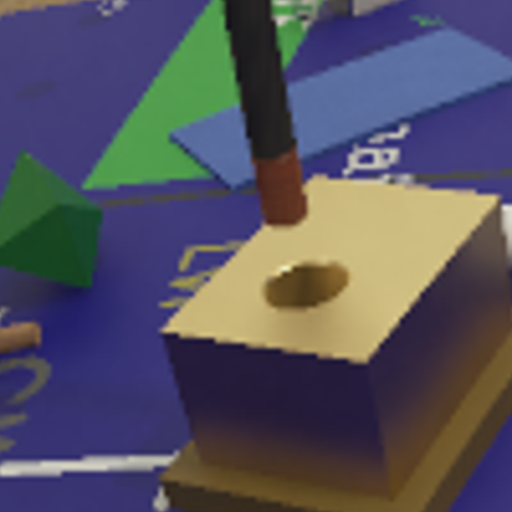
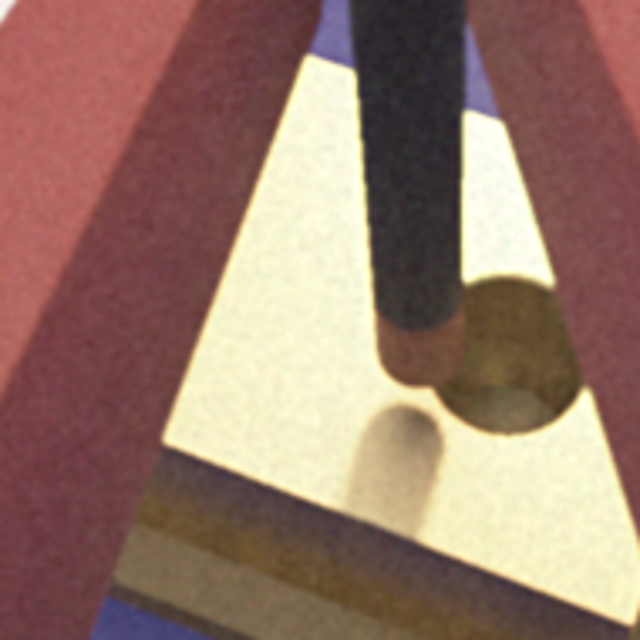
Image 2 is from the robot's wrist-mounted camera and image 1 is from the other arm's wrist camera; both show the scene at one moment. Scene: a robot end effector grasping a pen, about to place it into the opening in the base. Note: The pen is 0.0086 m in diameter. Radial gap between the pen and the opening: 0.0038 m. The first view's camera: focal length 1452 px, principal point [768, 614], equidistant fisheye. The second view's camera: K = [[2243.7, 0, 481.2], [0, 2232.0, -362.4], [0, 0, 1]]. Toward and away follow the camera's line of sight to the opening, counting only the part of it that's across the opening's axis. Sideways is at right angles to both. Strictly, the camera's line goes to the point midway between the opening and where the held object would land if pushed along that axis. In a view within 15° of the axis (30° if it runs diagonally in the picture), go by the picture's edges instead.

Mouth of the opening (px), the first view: [305, 284]
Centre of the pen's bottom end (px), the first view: [287, 220]
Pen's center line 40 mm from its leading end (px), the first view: [250, 20]
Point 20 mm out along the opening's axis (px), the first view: [285, 189]
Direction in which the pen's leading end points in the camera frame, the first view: [-0.01, 0.71, 0.70]
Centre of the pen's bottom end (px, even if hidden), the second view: [419, 350]
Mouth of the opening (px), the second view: [507, 352]
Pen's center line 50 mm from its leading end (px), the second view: [410, 100]
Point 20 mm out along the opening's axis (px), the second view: [515, 268]
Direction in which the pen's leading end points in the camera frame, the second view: [-0.01, 0.63, 0.77]
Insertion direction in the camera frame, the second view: [-0.03, 0.63, 0.77]
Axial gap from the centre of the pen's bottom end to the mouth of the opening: 0.89 cm
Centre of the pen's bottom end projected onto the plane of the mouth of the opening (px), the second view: [419, 385]
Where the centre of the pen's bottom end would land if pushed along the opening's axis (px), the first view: [295, 260]
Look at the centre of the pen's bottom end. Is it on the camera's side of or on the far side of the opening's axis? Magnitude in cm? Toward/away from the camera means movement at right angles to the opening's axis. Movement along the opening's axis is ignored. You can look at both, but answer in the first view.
Far side, 0.92 cm
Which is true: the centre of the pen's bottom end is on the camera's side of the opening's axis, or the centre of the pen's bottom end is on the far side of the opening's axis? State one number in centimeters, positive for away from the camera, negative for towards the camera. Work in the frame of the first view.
0.92
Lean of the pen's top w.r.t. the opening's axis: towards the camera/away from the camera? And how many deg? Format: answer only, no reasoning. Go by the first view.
Away, 1.2 degrees
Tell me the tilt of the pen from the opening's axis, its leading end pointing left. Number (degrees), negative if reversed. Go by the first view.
0.4
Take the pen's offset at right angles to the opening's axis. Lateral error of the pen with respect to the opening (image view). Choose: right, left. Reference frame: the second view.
Left
